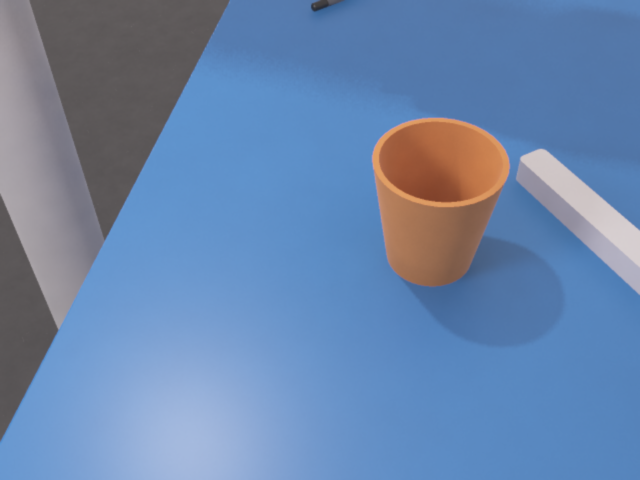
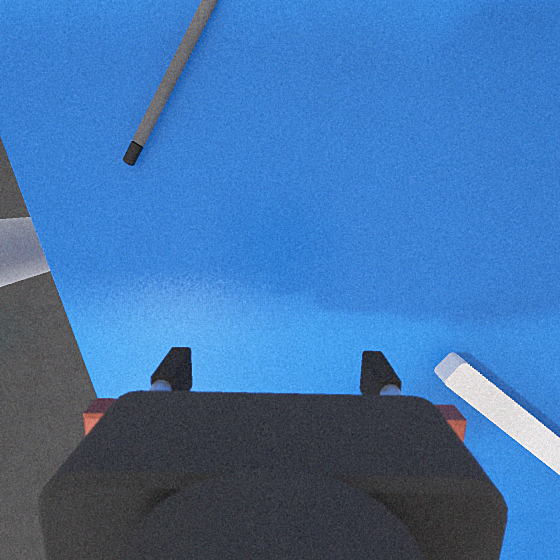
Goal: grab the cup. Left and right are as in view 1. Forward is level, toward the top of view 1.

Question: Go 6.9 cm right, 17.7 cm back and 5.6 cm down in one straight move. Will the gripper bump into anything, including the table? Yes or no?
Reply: Yes
